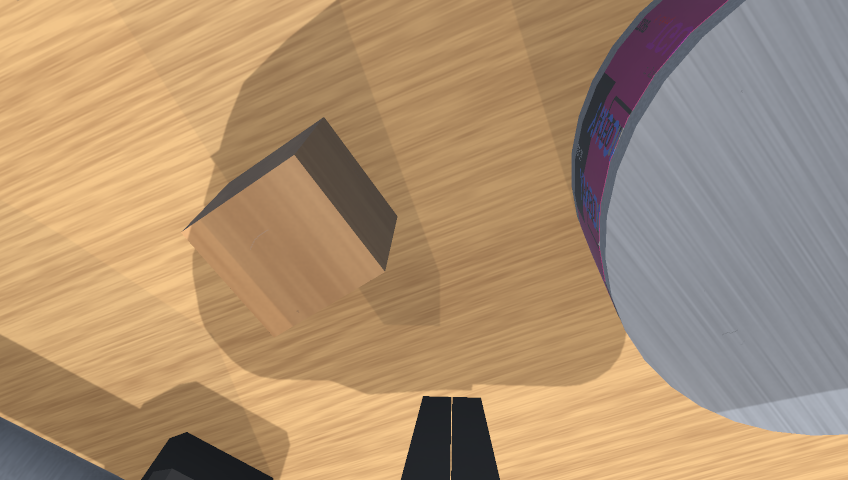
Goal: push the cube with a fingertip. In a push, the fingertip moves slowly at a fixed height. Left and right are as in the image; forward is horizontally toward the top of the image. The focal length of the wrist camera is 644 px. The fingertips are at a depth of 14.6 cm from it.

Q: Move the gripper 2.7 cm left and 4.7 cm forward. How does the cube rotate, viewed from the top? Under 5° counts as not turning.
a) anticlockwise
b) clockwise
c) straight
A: a
